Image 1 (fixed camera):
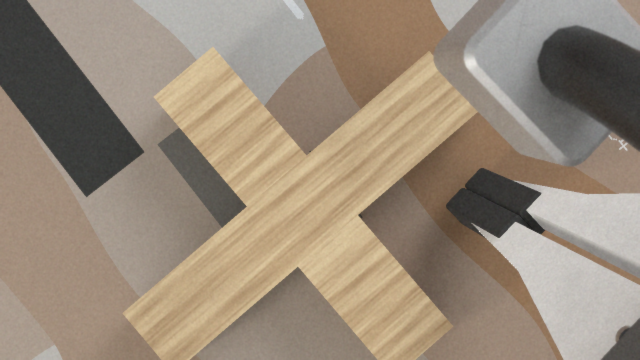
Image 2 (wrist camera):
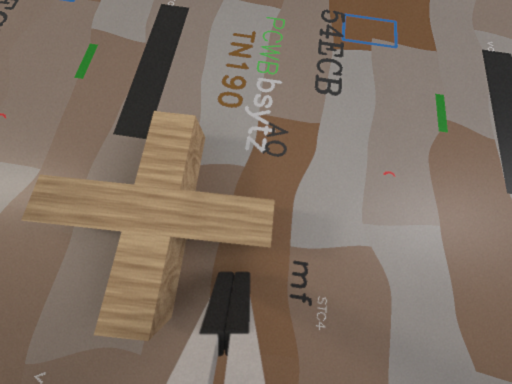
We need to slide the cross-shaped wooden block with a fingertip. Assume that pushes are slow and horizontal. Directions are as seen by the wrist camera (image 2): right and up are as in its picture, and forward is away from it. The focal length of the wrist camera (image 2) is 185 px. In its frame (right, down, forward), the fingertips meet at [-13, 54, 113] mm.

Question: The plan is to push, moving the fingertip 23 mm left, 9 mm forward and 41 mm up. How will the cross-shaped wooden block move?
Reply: It slides, and turns counterclockwise by about 15° (seen from above).

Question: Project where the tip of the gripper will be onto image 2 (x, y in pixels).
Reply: [200, 210]

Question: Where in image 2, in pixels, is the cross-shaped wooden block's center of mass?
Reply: [162, 212]

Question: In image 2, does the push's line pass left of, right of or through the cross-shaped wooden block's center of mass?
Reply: Right of it
